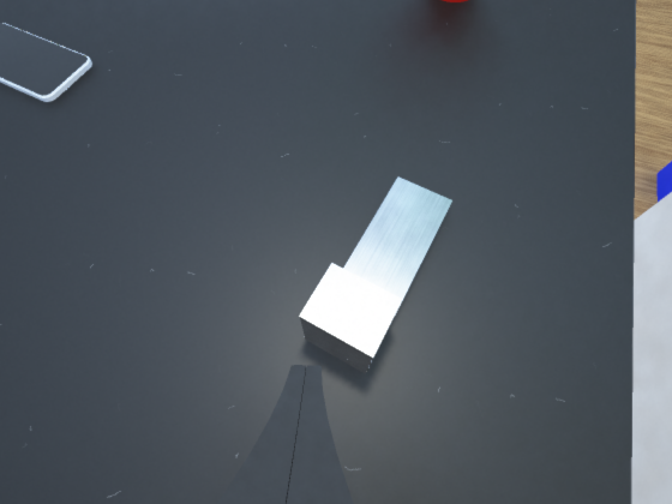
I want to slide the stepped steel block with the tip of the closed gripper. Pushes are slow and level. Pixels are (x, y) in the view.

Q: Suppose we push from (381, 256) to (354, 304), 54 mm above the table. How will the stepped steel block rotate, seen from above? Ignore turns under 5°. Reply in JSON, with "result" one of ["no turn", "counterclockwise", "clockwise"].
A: {"result": "no turn"}
